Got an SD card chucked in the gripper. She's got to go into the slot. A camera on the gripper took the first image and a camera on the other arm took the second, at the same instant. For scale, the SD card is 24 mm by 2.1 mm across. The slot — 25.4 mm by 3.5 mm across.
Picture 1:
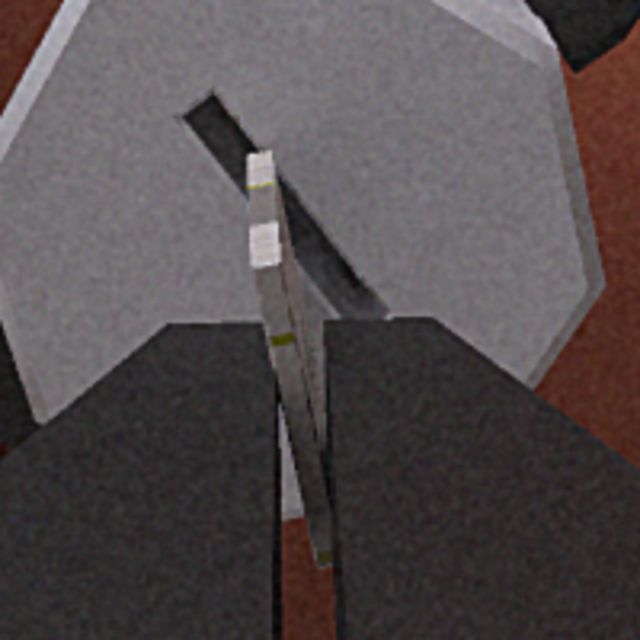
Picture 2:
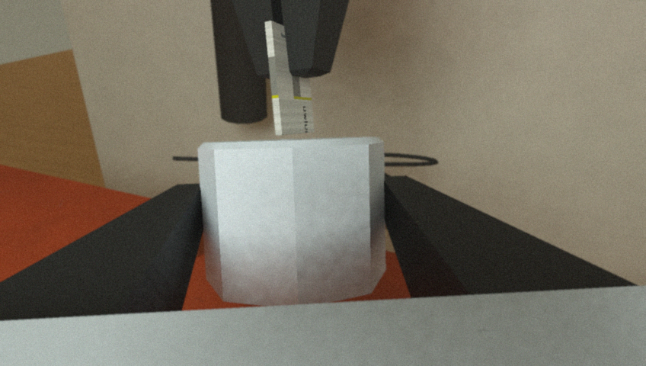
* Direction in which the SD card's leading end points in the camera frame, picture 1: [-0.08, -0.35, 0.93]
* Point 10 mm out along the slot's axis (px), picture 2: (285, 106)
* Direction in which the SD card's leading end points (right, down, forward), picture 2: [0.08, 0.99, 0.13]
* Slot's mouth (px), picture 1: (287, 220)
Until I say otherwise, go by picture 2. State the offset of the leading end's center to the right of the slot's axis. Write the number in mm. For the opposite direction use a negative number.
+3.1
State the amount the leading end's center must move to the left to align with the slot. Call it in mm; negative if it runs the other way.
+3.1
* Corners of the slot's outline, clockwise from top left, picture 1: (181, 118), (213, 94), (388, 317), (357, 339)
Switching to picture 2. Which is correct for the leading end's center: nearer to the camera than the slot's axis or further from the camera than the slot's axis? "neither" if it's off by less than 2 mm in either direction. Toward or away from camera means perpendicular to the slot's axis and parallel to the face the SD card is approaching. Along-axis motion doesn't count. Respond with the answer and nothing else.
Further
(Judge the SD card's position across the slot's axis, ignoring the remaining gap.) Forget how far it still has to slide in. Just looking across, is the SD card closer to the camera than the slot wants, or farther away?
farther away
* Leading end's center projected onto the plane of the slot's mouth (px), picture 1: (287, 276)
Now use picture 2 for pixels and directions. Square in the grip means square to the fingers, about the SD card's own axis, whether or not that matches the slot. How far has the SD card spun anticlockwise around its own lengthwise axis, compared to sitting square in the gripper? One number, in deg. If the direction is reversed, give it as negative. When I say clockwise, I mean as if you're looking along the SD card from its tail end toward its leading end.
+10
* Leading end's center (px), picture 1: (287, 283)
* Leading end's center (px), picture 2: (296, 133)
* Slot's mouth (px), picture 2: (286, 139)
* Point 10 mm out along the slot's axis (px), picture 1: (286, 258)
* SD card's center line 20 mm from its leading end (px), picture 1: (294, 362)
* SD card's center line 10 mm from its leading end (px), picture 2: (293, 101)
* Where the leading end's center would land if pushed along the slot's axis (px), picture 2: (296, 139)
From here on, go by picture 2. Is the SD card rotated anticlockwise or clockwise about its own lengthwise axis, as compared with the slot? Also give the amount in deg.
26° clockwise
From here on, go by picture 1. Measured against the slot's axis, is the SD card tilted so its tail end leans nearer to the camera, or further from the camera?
Nearer
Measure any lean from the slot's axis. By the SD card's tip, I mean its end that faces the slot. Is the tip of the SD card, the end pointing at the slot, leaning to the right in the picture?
No
